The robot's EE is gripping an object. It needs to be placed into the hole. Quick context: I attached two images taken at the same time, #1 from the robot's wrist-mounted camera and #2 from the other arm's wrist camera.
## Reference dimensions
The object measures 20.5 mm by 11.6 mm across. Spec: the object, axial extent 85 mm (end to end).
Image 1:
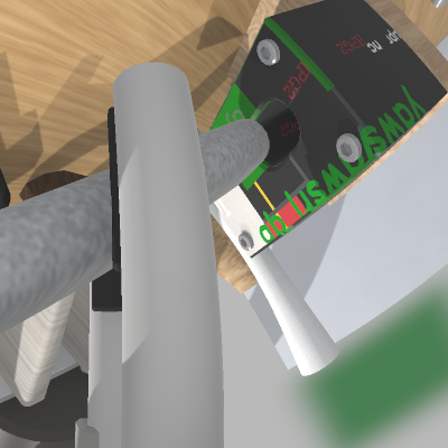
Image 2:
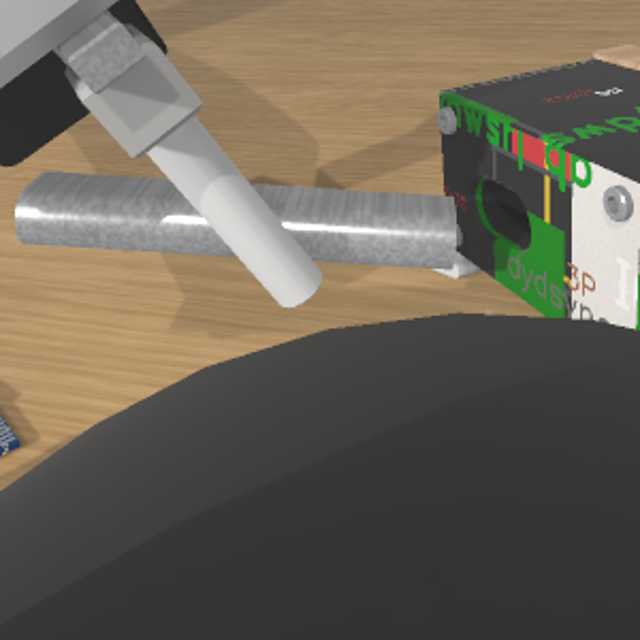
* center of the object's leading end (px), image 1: (235, 154)
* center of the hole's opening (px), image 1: (270, 136)
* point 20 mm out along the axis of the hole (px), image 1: (214, 167)
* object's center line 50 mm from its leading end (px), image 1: (103, 225)
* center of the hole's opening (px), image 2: (498, 214)
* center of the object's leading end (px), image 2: (452, 232)
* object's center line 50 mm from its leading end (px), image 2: (209, 217)
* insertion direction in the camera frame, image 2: [0.89, -0.23, 0.39]
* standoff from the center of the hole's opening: 12 mm
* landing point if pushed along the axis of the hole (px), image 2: (501, 218)
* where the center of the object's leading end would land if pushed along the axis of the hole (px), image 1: (267, 137)
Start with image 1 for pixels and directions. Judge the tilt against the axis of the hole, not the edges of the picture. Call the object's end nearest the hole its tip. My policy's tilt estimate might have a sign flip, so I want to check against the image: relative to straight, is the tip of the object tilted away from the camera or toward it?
The tip is tilted away from the camera.
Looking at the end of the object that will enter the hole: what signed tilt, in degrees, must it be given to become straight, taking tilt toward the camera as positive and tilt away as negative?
28°
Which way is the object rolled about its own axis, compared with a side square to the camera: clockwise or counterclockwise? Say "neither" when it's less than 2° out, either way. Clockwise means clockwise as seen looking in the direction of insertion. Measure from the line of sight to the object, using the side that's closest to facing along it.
counterclockwise
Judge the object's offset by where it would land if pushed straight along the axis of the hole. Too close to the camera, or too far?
Too far.
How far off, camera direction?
1 mm too far from the camera.
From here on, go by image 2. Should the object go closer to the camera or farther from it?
Farther
